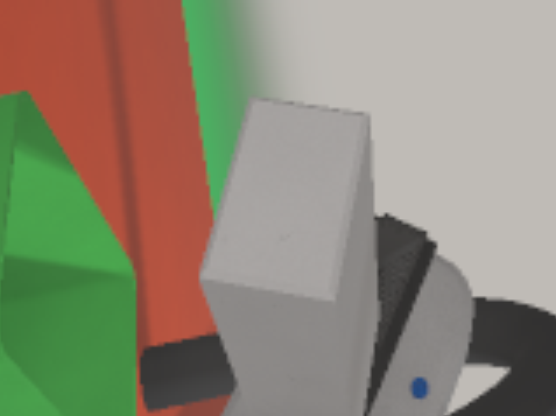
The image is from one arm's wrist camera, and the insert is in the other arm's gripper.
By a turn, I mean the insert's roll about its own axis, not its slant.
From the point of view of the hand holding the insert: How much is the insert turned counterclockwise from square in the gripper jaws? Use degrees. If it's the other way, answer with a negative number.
-15.1
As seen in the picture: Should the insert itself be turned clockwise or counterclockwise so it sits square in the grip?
clockwise
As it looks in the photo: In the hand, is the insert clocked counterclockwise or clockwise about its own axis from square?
counterclockwise
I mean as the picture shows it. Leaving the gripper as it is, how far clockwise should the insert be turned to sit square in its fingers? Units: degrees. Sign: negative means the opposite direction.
15.1
